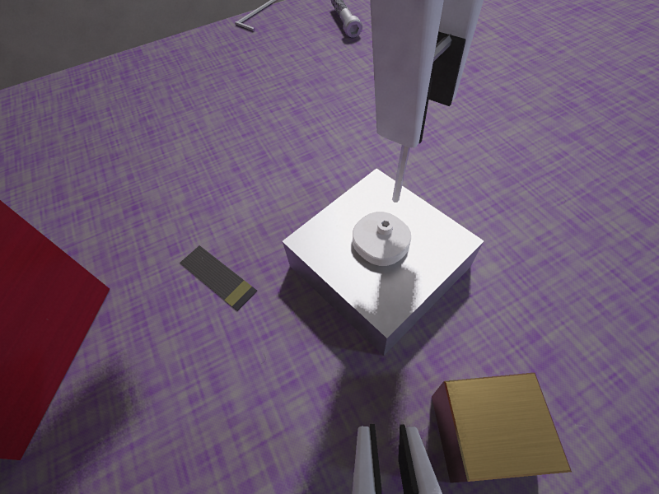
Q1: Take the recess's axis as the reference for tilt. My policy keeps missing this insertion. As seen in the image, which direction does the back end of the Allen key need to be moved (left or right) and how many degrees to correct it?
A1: Left, 2 degrees

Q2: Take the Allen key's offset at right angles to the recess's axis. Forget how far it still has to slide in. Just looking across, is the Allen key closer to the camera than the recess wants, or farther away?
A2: farther away

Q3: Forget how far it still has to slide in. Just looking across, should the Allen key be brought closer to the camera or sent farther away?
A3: closer

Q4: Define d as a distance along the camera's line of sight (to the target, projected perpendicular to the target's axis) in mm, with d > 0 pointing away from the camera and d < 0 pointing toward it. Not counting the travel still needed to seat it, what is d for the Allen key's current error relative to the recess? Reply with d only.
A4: 5

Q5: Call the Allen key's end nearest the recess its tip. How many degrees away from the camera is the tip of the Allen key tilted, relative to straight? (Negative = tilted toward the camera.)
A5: -3°

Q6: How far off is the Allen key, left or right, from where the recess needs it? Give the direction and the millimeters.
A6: 3 mm right
